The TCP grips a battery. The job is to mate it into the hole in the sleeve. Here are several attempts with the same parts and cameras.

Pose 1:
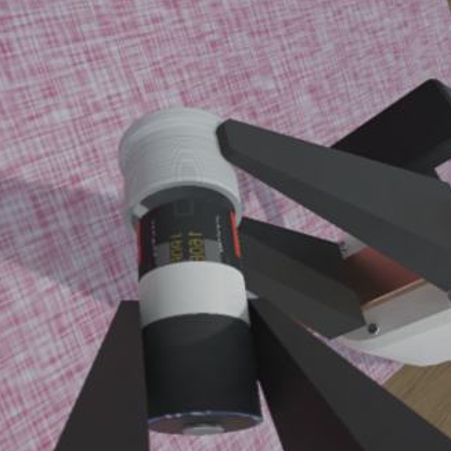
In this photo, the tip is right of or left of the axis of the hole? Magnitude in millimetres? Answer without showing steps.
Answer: right, 0.6 mm

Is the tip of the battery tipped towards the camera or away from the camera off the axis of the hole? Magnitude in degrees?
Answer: towards, 5.8°

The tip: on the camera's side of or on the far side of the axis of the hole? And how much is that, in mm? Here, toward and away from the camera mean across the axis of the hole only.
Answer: camera's side, 2.6 mm

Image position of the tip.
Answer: [185, 225]

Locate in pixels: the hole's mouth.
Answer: [182, 219]

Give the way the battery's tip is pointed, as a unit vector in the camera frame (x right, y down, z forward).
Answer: [-0.02, -0.85, 0.53]

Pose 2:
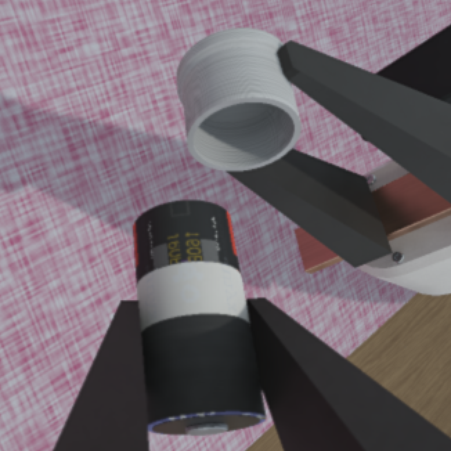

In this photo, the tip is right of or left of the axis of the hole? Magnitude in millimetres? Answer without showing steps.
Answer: left, 19.6 mm

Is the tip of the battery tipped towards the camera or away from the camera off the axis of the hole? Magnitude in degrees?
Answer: towards, 1.8°

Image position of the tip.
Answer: [181, 224]

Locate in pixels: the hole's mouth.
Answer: [243, 137]

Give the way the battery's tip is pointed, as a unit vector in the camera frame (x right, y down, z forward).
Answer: [-0.06, -0.85, 0.52]

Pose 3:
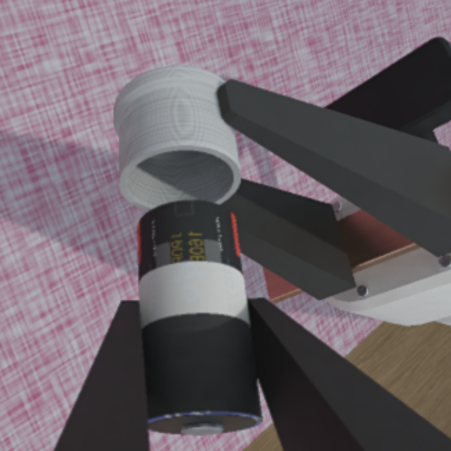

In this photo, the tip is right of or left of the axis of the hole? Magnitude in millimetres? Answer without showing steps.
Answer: right, 0.8 mm

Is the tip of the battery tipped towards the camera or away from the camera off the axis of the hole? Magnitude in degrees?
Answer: towards, 0.2°

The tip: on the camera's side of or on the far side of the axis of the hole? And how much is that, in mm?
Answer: far side, 5.7 mm

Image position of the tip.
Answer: [186, 225]

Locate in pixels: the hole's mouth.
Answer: [179, 183]

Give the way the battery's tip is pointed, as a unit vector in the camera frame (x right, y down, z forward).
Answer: [-0.02, -0.85, 0.53]

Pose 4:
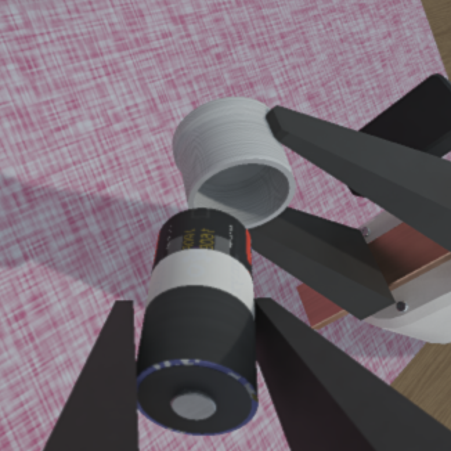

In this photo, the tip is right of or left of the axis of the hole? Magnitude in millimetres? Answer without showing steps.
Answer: left, 13.6 mm

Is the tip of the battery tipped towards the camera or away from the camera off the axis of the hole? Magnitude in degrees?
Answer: away, 16.0°

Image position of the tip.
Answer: [203, 244]

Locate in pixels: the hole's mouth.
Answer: [241, 197]

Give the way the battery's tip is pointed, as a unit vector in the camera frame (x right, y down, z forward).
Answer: [0.15, -0.59, 0.79]

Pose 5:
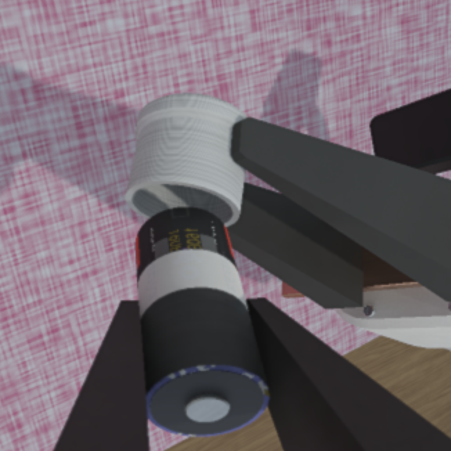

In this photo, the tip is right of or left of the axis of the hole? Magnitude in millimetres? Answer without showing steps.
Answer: right, 1.6 mm

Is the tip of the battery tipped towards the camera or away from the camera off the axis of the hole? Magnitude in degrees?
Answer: away, 29.6°

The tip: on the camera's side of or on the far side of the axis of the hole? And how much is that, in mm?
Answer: far side, 3.0 mm

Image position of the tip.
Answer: [181, 242]

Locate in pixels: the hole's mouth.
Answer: [181, 207]

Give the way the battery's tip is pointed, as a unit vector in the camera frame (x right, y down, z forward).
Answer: [-0.03, -0.62, 0.79]

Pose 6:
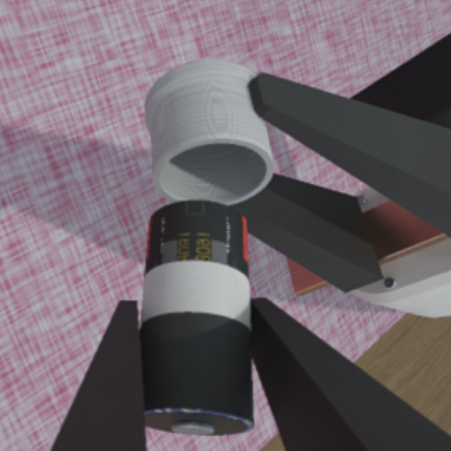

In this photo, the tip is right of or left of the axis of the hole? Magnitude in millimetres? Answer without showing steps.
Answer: left, 5.5 mm

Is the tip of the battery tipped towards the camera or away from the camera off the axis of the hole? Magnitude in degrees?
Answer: away, 1.6°

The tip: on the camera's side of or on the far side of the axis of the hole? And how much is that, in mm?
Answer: far side, 4.6 mm

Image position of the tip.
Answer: [197, 225]

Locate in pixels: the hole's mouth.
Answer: [212, 176]

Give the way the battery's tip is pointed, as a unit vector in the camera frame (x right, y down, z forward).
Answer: [0.08, -0.84, 0.53]

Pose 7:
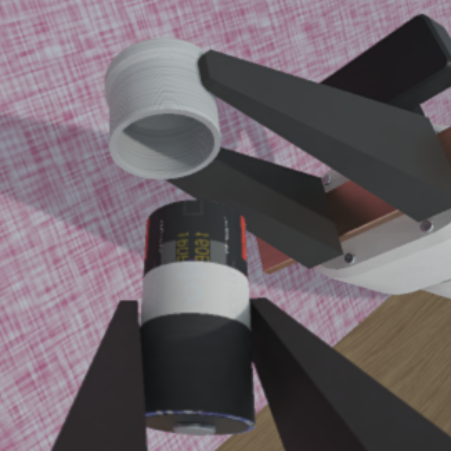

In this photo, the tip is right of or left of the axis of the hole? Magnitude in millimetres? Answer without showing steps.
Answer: right, 6.7 mm

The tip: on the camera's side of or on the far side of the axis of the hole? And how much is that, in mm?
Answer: far side, 2.0 mm

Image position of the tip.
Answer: [195, 225]

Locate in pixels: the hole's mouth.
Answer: [164, 147]

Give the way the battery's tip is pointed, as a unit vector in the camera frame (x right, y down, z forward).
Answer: [0.07, -0.85, 0.52]

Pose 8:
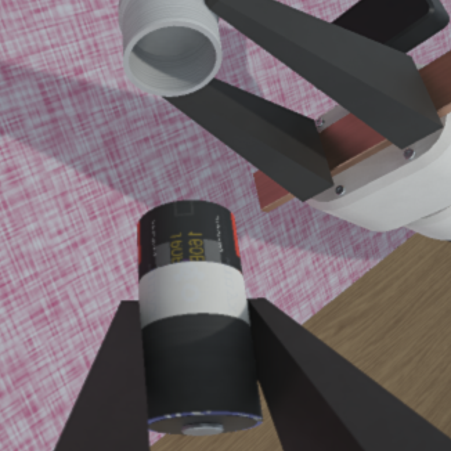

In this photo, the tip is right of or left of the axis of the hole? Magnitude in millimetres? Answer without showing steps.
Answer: 0.0 mm

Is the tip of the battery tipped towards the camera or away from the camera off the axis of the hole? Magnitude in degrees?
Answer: 0.0°

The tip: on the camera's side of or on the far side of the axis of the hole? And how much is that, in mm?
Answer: 0.0 mm

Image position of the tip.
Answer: [185, 225]

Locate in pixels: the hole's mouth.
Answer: [172, 61]

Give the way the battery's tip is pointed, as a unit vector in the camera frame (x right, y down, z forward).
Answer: [-0.02, -0.85, 0.53]
